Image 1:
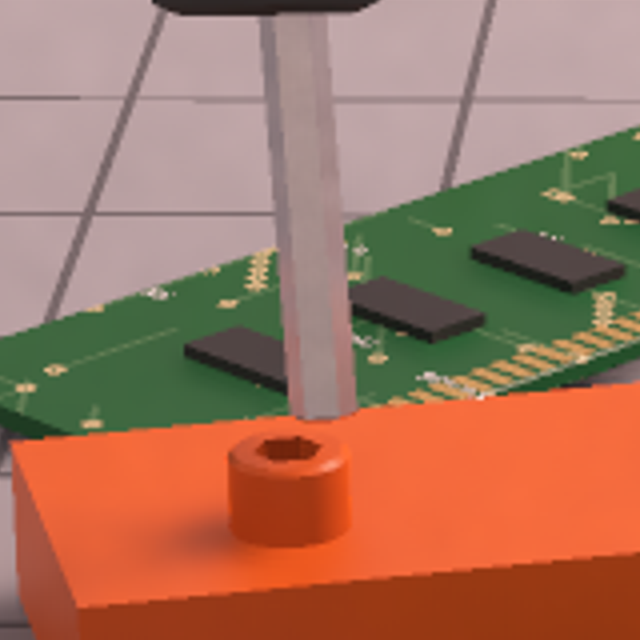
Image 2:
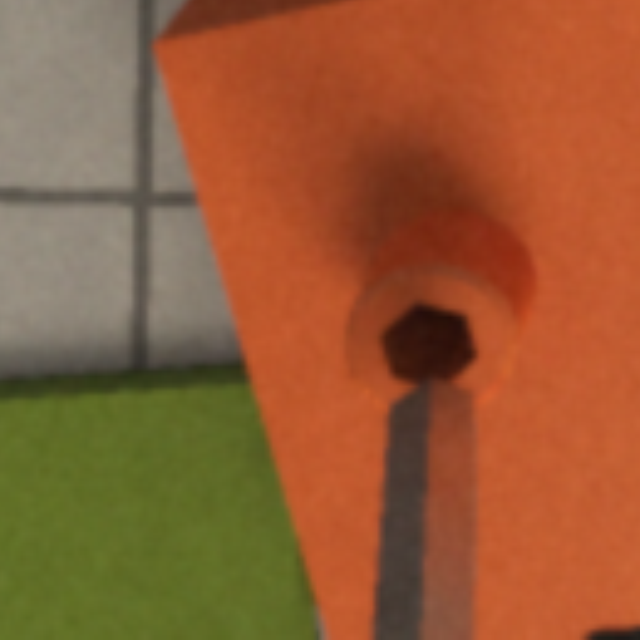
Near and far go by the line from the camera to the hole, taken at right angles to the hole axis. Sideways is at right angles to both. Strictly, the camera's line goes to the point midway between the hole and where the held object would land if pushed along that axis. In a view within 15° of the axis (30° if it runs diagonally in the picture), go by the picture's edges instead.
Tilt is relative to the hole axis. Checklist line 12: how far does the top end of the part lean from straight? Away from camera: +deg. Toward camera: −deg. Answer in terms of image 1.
11°
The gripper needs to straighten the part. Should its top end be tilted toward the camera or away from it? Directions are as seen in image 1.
toward
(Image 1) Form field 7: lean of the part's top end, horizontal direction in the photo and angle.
Left, 3°
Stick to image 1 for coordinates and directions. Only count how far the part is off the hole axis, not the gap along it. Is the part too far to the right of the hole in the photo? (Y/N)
Y
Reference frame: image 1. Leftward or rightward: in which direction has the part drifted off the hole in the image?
Rightward
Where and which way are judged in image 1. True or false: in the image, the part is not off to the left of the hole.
True
